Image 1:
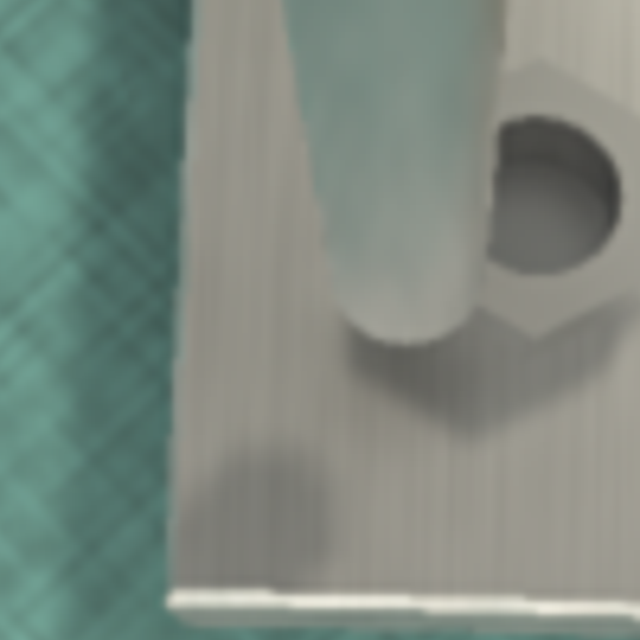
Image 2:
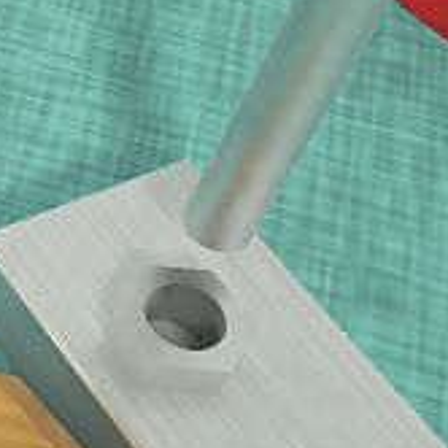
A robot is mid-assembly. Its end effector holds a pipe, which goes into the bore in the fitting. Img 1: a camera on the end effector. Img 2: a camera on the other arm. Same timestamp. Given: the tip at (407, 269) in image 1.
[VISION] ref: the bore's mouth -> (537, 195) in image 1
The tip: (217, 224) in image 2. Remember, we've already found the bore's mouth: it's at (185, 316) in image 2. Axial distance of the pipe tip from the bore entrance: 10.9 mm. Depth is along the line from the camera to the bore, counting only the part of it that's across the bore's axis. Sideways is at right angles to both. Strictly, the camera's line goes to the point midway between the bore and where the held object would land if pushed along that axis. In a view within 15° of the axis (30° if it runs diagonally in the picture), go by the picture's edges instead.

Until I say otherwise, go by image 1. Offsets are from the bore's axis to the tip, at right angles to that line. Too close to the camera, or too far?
Too close.

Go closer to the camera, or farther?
Farther.

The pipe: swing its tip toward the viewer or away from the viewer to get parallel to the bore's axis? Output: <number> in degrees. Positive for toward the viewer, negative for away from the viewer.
-1

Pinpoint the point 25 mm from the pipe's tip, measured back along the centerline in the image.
(403, 180)

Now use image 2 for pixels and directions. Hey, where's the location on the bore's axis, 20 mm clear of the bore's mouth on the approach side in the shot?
(217, 256)

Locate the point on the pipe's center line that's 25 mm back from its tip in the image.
(262, 143)

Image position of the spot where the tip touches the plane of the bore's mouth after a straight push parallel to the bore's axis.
(200, 257)

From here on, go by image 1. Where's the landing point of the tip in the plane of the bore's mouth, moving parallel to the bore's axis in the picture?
(407, 299)

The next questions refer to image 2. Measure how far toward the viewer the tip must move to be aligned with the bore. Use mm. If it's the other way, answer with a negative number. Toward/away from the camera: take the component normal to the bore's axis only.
15.5
